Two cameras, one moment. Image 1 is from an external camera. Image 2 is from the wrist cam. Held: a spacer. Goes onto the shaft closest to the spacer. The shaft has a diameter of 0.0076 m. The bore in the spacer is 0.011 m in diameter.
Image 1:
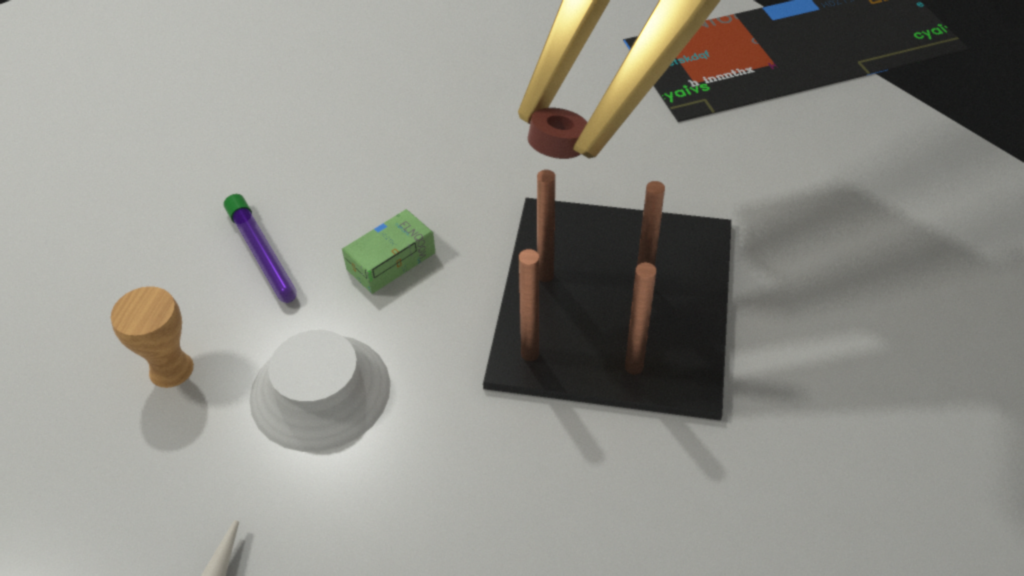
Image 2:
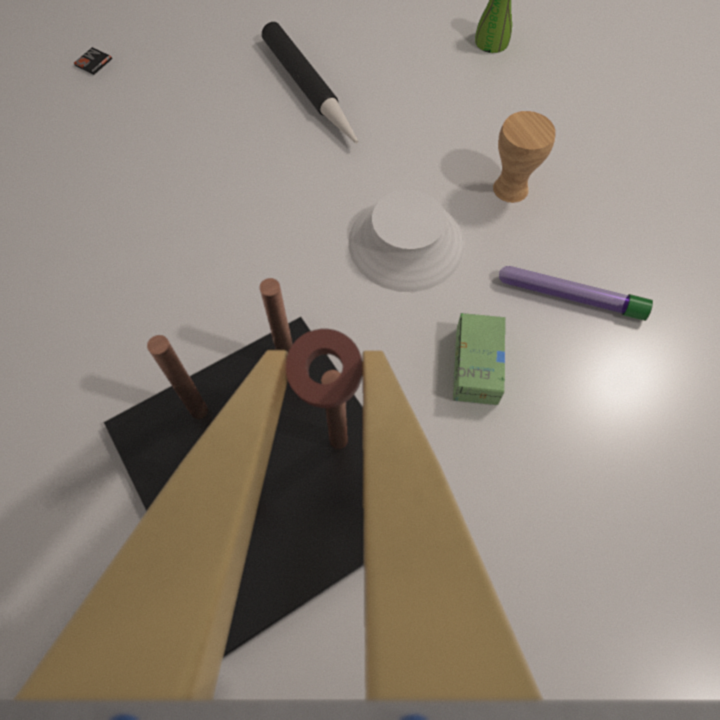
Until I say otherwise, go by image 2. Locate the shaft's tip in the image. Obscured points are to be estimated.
(332,380)

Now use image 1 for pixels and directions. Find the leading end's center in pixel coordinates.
(555,143)

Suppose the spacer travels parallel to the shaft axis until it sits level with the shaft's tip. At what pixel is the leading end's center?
(555,172)

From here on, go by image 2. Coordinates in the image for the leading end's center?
(325,371)

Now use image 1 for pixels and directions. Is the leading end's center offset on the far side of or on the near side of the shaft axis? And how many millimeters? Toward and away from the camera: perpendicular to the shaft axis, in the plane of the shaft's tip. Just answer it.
Far side, 2 mm

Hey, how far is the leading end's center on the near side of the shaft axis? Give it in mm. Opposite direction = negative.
-2

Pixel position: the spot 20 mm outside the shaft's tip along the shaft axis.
(546,139)

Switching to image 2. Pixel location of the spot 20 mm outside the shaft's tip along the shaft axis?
(330,353)

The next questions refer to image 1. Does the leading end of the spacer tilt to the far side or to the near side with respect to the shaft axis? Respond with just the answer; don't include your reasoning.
Near side

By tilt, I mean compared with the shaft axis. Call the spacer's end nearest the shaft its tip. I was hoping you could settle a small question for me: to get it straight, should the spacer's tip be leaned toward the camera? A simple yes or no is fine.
No

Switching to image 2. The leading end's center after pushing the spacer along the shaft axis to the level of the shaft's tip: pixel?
(328,391)

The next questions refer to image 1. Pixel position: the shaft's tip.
(546,175)

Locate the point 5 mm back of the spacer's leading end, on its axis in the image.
(558,132)

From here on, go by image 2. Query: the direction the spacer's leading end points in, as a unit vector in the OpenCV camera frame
[0.01, 0.19, 0.98]

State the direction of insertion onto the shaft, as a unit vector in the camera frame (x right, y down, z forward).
[0.00, 0.44, 0.90]

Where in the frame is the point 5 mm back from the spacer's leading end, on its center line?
(325,368)

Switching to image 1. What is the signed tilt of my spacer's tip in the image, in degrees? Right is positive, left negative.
-10.1°

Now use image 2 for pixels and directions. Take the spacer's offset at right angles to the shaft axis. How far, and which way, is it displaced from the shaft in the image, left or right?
2 mm left

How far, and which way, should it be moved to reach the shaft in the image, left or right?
2 mm right
